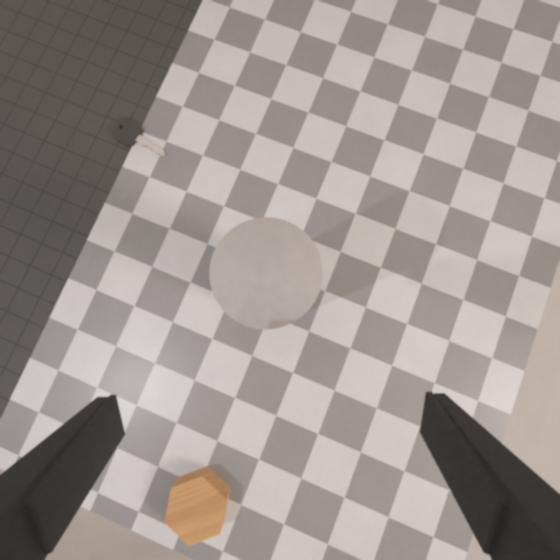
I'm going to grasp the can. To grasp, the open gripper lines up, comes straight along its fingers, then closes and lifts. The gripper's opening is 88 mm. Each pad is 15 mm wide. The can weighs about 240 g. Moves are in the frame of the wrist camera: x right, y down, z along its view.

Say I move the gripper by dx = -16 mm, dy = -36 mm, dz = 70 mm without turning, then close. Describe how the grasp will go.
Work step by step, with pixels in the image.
Open fingertips: (159, 286) and (327, 283)
Their height above the table: 117 mm
Way in: clear.
The fingers overlap it by 22 mm from their tips.
Width at the pads: 54 mm
Once gripped, the pads press on it about 5° from head-on.
Weight: about 240 g
Center of mass: (272, 285)
The pads can hold that.
Answer: It's held firmly, and lifts cleanly.
